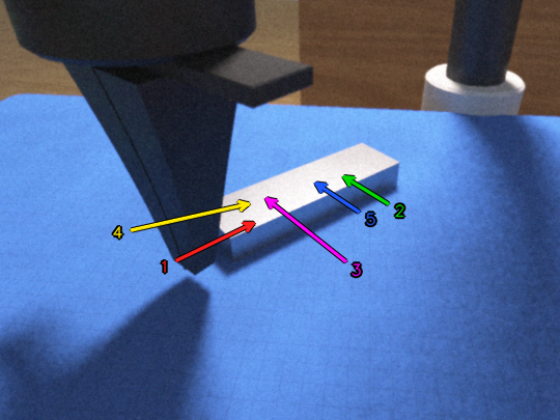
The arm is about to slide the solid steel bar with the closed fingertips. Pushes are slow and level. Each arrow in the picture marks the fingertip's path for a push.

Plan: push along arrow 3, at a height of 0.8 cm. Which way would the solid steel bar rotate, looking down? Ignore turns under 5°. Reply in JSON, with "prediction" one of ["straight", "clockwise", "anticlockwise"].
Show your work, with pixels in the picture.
The push goes from (345, 261) to (267, 199).
In the picture, it goes mostly left.
The center of mass is at (307, 194).
The push's line passes below the center of mass.
Pushing left, below the center of mass, turns it clockwise.
Answer: {"prediction": "clockwise"}
